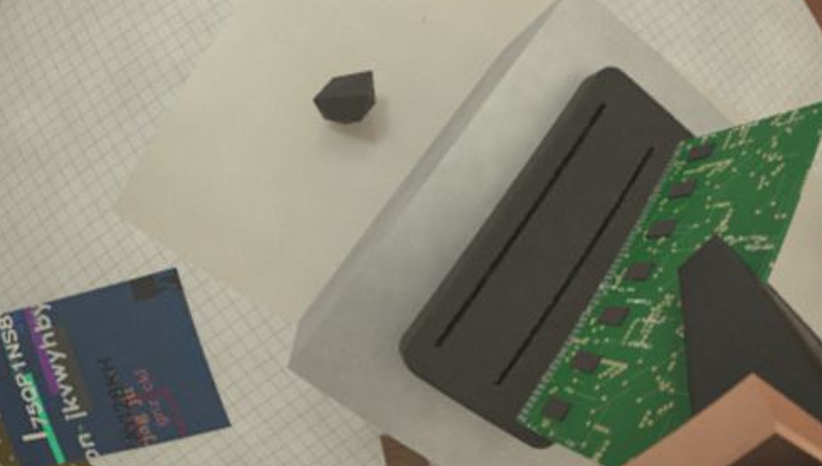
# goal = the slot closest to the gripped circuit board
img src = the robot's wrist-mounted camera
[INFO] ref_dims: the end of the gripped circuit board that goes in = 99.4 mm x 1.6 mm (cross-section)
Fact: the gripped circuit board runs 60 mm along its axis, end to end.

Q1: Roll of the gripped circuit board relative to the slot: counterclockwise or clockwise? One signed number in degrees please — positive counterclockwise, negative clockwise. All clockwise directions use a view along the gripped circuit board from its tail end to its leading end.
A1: -1
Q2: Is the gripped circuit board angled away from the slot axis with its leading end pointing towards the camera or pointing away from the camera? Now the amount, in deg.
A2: 7° towards
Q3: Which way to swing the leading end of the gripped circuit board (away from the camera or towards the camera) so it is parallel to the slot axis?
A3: Away
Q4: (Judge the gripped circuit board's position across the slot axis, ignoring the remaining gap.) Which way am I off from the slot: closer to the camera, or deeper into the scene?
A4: Closer to the camera.
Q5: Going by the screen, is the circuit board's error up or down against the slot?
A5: The error is down on the screen.
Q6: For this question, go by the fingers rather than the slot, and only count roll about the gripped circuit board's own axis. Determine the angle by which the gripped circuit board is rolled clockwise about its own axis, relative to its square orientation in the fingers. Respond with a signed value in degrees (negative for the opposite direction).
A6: 4
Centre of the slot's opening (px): (581, 262)
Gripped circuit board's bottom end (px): (609, 272)
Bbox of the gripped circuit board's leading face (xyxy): [519, 148, 679, 414]
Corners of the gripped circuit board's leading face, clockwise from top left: (675, 148), (679, 151), (524, 414), (519, 411)
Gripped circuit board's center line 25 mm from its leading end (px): (665, 273)
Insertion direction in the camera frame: [-0.25, 0.13, 0.96]
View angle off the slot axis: 25°
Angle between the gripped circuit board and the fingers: 40°
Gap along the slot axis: 29.7 mm
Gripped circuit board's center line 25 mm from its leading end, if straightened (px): (655, 279)
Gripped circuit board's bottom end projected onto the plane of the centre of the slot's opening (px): (568, 266)
